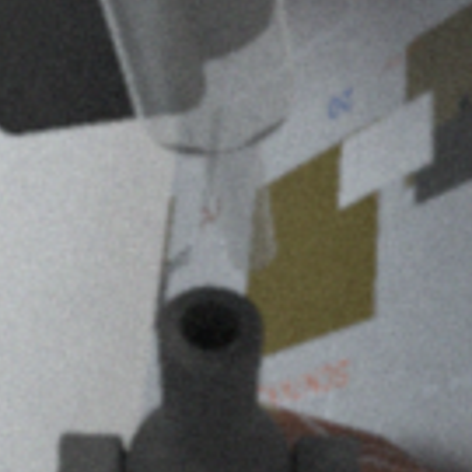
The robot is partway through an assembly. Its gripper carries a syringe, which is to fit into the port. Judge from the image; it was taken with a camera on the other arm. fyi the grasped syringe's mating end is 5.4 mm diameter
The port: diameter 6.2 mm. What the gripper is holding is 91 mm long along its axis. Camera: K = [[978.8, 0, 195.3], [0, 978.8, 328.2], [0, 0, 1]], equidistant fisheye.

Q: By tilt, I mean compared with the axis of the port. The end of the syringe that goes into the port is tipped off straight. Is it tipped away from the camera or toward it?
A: away

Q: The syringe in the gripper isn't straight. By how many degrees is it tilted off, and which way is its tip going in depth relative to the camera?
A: 2°, tip away from the camera

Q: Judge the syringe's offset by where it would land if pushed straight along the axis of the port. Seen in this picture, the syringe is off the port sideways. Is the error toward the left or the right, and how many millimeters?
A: Toward the right, 3.6 mm

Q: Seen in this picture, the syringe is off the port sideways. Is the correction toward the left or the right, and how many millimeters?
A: Toward the left, 3.6 mm

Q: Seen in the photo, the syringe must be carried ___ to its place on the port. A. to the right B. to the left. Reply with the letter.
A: B

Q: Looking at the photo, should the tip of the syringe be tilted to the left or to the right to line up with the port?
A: To the left.
